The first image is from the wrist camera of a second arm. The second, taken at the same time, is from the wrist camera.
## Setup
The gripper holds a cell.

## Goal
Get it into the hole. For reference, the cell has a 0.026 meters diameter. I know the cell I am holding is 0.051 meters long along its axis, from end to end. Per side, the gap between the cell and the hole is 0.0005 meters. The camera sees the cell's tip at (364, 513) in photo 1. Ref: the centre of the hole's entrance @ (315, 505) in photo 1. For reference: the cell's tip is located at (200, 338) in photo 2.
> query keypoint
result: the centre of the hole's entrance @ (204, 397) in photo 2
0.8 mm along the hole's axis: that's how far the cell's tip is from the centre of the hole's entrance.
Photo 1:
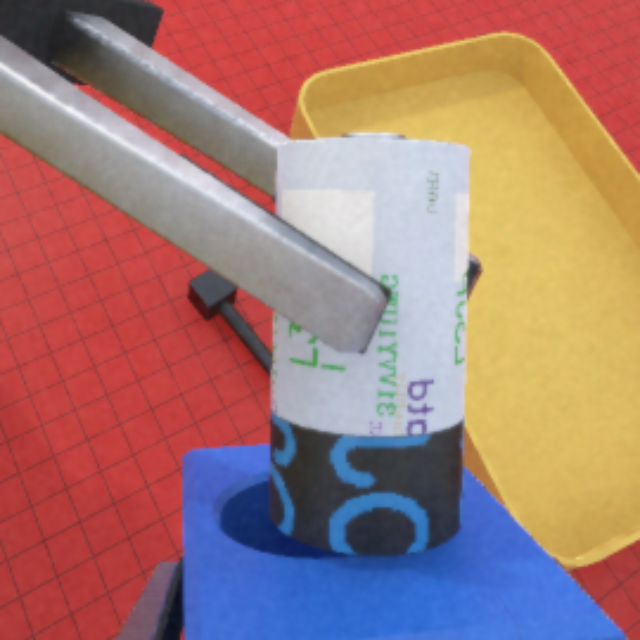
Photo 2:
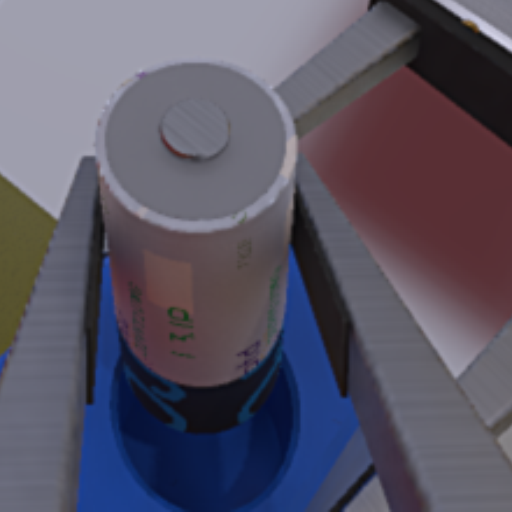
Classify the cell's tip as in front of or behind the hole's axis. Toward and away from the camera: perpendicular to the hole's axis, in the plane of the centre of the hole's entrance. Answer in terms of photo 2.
behind

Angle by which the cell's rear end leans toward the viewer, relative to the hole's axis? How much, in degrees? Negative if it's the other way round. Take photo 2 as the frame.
1

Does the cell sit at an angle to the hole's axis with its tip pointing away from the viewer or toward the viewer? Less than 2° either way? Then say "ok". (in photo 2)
ok

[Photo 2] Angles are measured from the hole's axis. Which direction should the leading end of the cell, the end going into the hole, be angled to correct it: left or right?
left

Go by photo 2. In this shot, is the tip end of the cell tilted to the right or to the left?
It's tilted to the right.
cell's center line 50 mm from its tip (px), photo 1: (372, 145)
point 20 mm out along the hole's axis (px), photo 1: (315, 365)
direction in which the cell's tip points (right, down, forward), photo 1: [-0.02, 1.00, -0.01]
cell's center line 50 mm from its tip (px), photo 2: (195, 132)
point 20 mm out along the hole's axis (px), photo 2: (211, 325)
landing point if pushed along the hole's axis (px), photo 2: (200, 341)
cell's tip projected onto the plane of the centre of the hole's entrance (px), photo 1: (364, 519)

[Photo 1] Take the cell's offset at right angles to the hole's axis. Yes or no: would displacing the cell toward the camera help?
No

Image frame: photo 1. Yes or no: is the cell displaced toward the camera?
Yes

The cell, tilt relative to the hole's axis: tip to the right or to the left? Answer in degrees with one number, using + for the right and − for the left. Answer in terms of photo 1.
-1

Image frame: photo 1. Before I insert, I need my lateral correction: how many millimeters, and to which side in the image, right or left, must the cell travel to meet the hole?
7 mm, left

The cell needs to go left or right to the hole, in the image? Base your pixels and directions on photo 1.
Left
